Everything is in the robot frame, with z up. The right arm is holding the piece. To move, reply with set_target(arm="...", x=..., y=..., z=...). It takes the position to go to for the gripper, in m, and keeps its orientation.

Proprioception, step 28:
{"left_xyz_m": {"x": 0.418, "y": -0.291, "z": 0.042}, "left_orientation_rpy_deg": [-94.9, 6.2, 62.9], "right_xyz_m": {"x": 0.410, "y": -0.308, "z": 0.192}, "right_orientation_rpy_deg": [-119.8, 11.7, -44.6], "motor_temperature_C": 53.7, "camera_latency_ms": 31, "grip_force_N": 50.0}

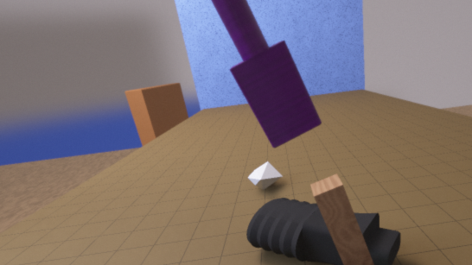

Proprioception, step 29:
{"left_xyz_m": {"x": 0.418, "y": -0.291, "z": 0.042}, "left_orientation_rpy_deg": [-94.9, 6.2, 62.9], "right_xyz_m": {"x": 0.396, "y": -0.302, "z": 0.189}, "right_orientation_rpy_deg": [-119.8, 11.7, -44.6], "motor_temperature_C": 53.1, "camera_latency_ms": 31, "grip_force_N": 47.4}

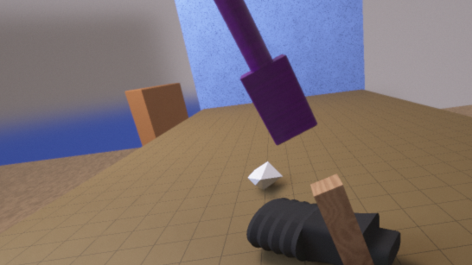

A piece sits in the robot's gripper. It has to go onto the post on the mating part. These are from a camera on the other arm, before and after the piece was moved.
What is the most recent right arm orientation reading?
[-119.8, 11.7, -44.6]
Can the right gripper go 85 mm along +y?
set_target(arm="right", x=0.396, y=-0.217, z=0.189)
